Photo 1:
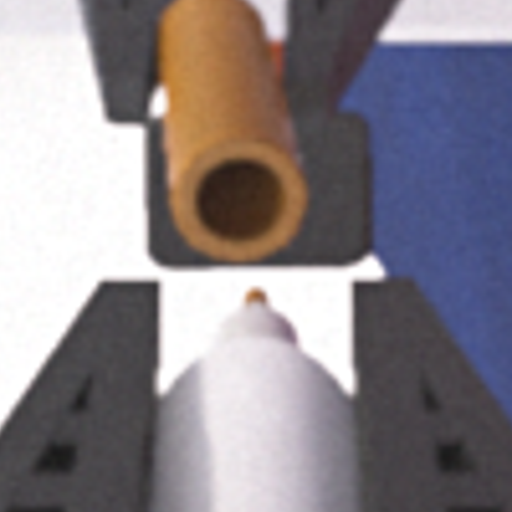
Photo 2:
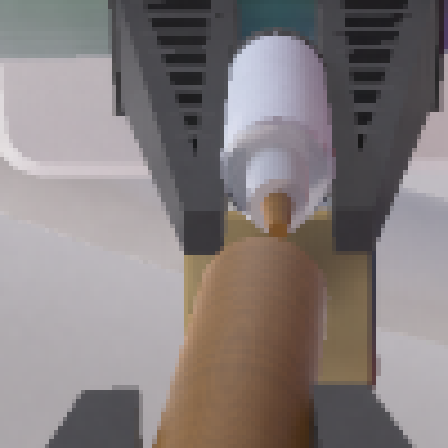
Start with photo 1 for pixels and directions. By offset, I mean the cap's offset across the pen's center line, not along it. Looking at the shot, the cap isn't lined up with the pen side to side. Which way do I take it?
Right

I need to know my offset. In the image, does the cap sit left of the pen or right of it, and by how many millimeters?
Left of it, 1.3 mm

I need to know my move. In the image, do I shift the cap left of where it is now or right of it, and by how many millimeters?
Right of it, 1.3 mm

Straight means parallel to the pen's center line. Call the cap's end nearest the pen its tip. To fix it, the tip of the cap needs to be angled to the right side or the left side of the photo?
It needs to be angled to the left side.

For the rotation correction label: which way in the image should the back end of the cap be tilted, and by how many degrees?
Right, 4°

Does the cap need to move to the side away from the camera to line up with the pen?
No

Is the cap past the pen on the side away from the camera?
Yes
